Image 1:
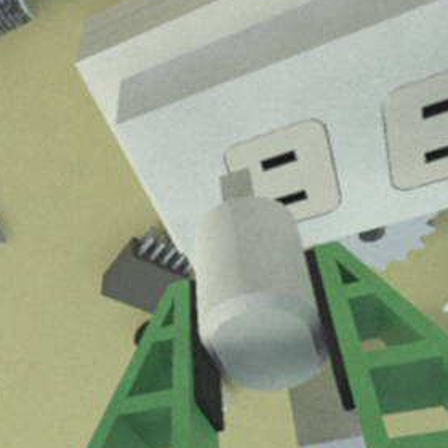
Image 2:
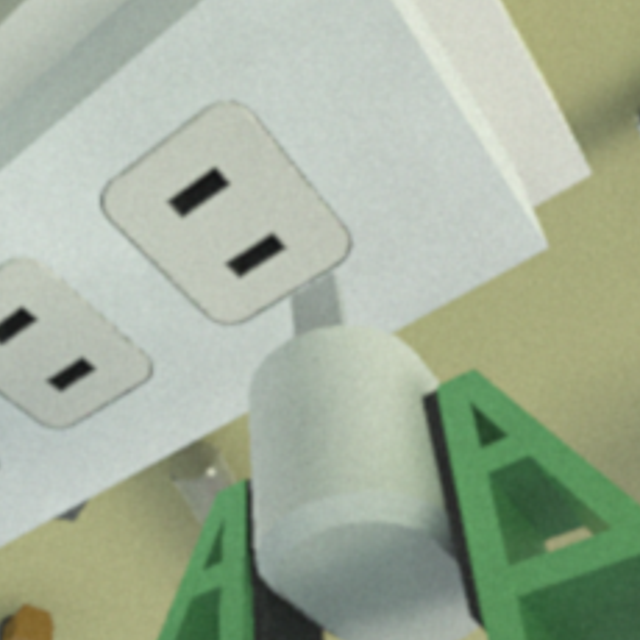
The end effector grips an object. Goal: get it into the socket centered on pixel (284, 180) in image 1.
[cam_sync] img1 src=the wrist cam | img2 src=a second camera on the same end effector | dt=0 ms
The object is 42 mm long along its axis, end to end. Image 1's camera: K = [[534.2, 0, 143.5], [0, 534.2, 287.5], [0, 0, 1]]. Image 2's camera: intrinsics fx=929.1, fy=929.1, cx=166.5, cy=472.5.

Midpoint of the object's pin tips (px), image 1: (242, 195)
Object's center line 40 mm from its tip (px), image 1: (265, 346)
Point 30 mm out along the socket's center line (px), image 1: (306, 269)
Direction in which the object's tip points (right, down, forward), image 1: [0.02, -0.75, 0.66]
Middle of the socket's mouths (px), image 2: (227, 225)
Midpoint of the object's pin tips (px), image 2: (341, 317)
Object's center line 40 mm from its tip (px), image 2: (382, 580)
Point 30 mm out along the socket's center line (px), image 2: (233, 378)
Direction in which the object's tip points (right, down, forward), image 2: [0.02, -0.75, 0.66]
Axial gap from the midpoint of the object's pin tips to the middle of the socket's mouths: 15 mm
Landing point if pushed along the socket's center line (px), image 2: (331, 247)
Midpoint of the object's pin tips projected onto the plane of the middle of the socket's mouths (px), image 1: (236, 155)
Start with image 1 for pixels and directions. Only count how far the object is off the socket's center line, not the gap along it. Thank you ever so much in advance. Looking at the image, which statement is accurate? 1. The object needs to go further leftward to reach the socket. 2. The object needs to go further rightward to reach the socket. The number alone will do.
2
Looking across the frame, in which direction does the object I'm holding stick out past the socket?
To the left.
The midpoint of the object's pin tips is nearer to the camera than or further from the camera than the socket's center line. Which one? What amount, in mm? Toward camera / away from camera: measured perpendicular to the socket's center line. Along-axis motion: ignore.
Nearer, 11 mm
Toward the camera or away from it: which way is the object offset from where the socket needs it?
Toward
